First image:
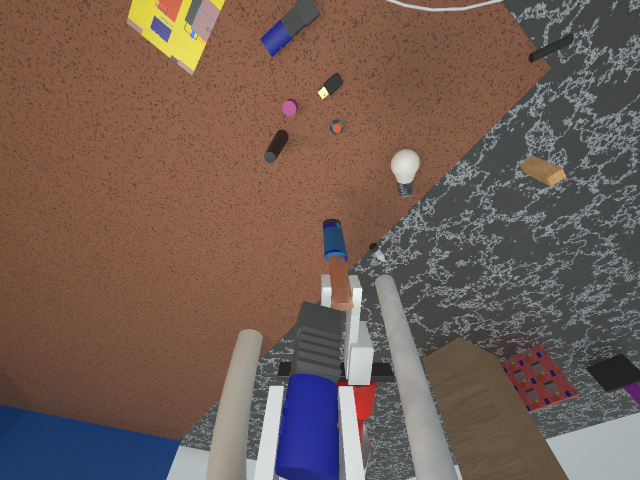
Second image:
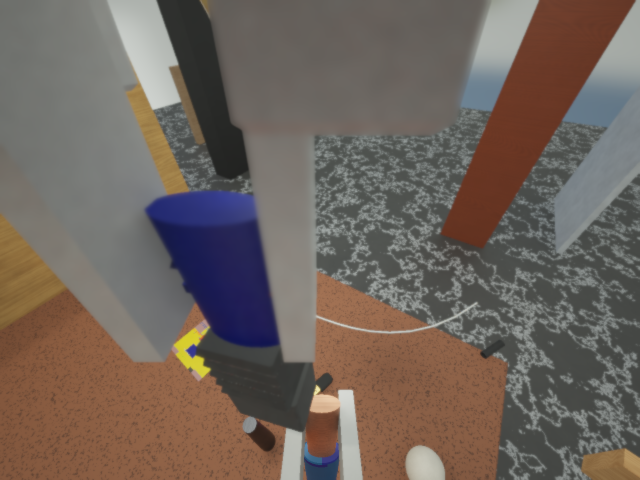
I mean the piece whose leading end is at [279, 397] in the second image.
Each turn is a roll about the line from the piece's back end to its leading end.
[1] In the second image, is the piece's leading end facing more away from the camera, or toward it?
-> Away
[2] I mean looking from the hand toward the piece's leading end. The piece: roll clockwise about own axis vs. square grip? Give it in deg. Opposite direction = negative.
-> 15
